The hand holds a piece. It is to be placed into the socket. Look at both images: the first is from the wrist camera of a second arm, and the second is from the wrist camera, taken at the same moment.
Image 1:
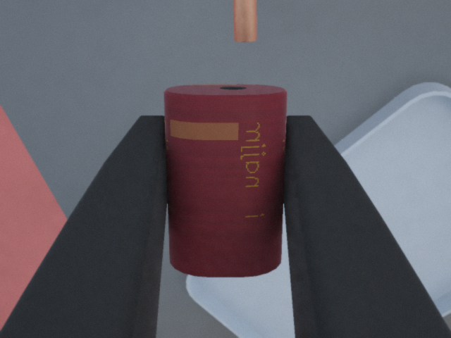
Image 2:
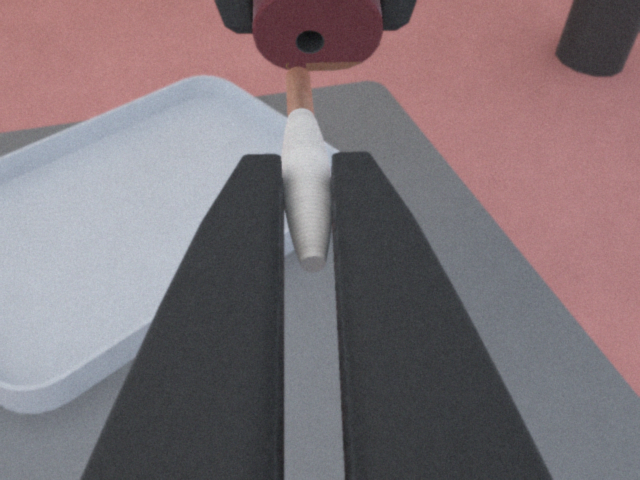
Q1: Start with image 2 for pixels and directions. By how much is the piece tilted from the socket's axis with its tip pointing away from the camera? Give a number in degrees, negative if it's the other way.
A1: 7
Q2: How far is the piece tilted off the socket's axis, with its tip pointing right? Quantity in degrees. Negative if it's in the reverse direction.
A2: -2
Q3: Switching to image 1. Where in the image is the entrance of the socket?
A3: [233, 88]
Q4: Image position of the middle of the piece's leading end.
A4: [245, 40]
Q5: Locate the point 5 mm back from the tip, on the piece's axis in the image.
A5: [245, 10]
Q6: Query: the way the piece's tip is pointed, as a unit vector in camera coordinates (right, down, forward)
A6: [0.04, 0.92, 0.39]
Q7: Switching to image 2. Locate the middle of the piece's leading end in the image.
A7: [297, 76]
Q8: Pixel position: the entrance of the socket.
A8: [310, 42]
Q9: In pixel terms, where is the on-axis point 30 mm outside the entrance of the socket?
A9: [314, 179]
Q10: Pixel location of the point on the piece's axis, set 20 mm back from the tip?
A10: [304, 159]
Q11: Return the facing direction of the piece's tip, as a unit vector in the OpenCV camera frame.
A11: [-0.07, -0.75, 0.66]
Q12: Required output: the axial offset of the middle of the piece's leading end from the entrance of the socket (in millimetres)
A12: 8.3
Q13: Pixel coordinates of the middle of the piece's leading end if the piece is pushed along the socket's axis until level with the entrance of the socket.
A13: [297, 42]
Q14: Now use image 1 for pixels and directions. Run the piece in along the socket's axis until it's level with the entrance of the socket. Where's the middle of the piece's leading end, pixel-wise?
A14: [245, 88]
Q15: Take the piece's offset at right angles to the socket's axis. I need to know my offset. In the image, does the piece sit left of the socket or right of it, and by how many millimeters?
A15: Right of it, 2.2 mm
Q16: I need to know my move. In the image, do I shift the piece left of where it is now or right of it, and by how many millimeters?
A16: Left of it, 2.2 mm
